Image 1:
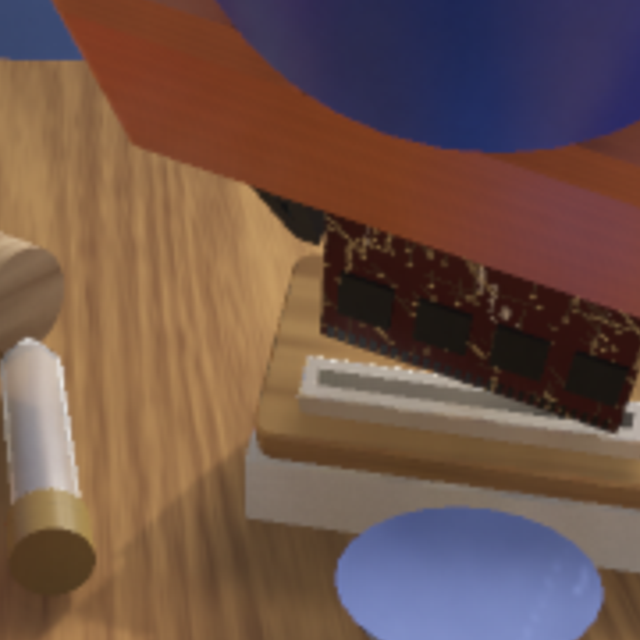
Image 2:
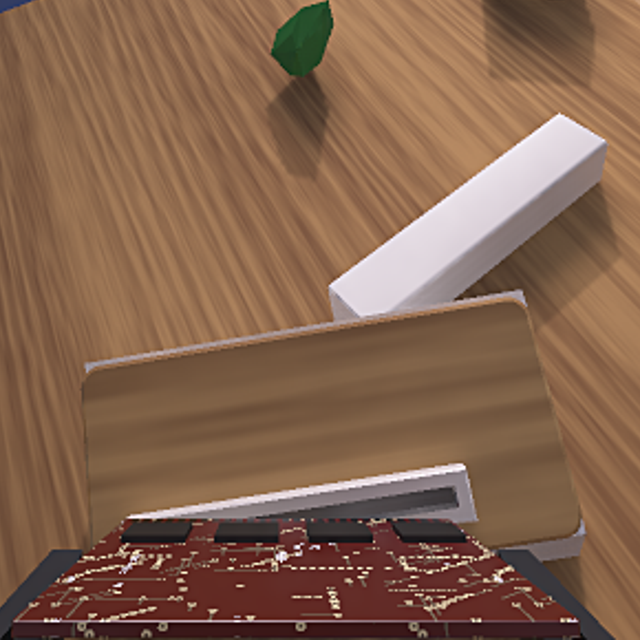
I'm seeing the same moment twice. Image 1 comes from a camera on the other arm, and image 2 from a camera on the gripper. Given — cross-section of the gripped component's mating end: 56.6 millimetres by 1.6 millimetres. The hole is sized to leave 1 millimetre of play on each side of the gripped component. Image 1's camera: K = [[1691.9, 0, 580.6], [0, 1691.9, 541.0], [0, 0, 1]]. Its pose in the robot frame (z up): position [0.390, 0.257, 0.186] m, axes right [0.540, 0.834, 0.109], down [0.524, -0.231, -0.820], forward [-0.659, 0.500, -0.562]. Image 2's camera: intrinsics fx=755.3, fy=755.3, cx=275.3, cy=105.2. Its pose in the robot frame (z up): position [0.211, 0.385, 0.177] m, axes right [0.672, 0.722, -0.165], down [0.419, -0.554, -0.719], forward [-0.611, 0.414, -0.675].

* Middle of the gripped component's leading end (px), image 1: x=469, y=382
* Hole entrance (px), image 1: x=474, y=398
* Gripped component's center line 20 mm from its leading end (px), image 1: x=482, y=319
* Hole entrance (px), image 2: x=295, y=521
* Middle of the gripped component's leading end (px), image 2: x=287, y=523
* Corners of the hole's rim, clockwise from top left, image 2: x=136, y=535, x=454, y=485, x=459, y=507, x=138, y=557
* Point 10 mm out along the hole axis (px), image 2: x=290, y=533
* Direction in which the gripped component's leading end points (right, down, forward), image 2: [0.00, 0.35, 0.94]
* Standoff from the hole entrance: 4.3 mm
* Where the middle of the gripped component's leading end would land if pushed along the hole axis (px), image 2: x=289, y=518
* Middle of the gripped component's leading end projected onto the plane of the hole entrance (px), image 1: x=469, y=395
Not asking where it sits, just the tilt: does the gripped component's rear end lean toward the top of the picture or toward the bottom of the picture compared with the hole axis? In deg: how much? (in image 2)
1 deg up
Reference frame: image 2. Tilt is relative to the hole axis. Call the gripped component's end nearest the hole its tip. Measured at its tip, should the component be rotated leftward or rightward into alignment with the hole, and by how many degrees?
Rightward, 6°
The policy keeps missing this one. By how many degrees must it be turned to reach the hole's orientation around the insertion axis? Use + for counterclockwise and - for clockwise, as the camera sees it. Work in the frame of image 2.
9°
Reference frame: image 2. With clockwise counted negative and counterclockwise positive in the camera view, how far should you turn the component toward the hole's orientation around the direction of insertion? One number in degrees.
+9°
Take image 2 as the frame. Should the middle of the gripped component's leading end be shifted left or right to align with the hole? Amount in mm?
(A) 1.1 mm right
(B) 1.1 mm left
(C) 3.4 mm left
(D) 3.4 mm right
A
